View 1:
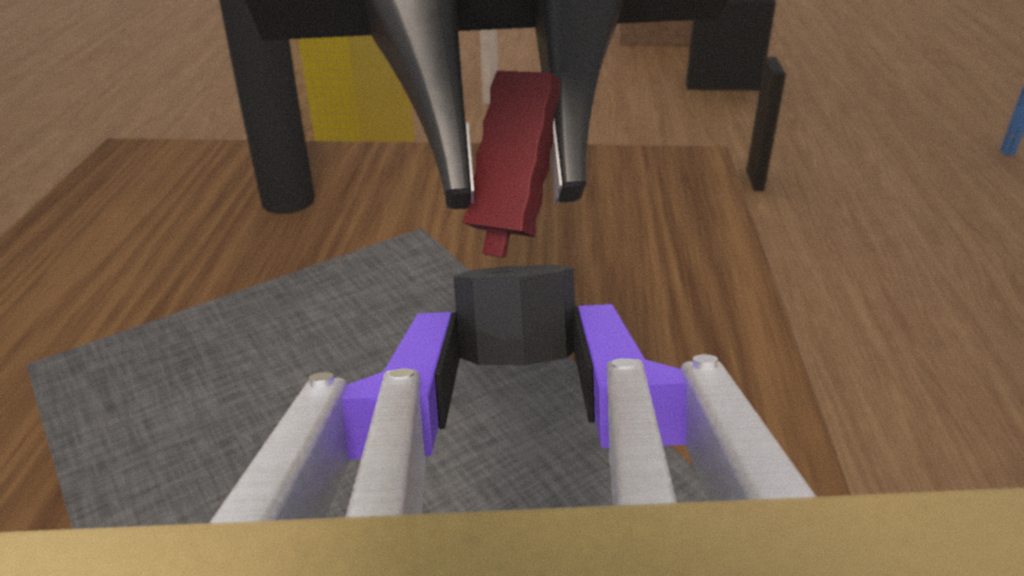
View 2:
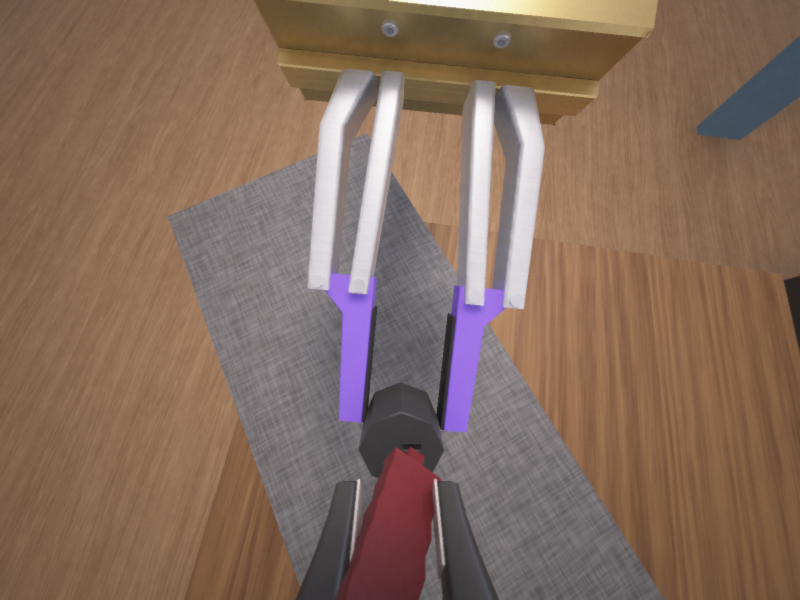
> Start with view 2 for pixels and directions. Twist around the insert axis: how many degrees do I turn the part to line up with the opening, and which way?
32°, counterclockwise
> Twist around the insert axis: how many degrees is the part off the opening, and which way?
32°, clockwise
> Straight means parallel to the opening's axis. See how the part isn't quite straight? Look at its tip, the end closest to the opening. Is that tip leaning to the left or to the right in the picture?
Right
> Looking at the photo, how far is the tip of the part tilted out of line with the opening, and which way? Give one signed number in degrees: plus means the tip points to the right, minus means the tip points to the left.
16°
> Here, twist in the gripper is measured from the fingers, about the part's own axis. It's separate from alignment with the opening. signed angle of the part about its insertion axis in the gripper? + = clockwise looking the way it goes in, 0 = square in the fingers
+31°
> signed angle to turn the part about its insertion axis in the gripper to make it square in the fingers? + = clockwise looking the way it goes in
-31°
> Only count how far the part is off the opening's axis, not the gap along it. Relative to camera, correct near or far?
Far
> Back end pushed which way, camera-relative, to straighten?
Toward the camera.
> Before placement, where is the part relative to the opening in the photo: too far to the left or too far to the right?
It's too far to the right.
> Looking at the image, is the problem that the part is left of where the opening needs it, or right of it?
It's right of it.
